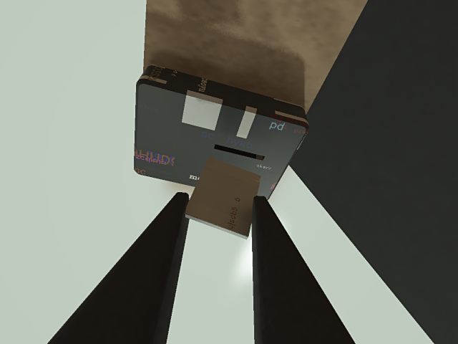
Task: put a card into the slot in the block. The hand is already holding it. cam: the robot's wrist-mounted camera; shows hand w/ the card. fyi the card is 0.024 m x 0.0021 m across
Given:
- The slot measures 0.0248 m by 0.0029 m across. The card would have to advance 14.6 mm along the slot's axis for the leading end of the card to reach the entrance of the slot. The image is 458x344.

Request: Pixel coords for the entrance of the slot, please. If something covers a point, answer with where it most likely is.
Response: (239, 152)

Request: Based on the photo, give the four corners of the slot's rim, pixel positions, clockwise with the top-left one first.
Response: (215, 144), (265, 156), (262, 160), (213, 148)

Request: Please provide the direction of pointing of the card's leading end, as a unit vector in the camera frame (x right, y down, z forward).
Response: [0.22, -0.66, 0.72]

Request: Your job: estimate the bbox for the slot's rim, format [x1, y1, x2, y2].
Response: [213, 144, 265, 160]

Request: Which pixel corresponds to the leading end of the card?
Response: (234, 167)

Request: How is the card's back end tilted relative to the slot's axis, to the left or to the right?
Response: left

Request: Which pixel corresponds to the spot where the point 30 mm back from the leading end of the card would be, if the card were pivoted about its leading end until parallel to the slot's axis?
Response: (230, 225)

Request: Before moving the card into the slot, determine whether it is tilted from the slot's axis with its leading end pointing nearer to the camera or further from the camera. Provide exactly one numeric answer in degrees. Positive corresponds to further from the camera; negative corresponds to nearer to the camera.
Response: 1

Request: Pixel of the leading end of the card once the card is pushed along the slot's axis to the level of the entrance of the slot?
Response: (235, 146)

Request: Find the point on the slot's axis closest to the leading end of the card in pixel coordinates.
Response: (238, 173)

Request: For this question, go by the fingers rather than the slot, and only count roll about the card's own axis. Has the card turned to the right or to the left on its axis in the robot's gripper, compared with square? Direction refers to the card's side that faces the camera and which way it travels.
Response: right

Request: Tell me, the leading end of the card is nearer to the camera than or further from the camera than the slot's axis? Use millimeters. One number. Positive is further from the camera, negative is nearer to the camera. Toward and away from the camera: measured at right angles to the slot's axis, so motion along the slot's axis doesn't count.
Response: -3.6

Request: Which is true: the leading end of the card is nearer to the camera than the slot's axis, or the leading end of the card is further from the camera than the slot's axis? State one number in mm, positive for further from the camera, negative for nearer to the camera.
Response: -3.6

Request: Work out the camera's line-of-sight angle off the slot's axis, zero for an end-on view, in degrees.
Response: 40°
